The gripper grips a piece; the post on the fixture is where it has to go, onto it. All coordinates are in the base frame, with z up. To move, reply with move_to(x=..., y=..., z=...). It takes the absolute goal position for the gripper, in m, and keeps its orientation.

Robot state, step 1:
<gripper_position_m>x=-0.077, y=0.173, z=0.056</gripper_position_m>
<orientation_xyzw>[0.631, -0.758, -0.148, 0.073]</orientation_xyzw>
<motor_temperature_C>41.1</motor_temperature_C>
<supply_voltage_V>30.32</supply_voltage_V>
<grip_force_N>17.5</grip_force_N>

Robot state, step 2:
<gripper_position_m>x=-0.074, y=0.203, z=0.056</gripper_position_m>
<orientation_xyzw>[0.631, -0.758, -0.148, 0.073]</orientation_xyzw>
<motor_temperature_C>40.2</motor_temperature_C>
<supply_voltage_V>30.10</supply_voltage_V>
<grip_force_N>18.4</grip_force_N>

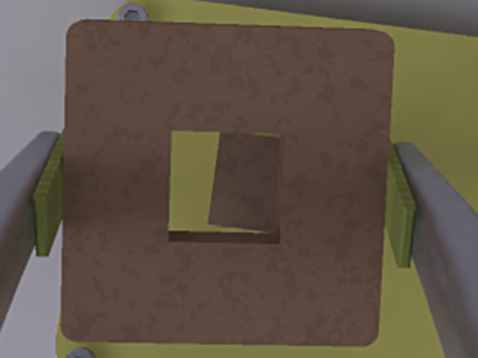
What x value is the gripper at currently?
-0.074
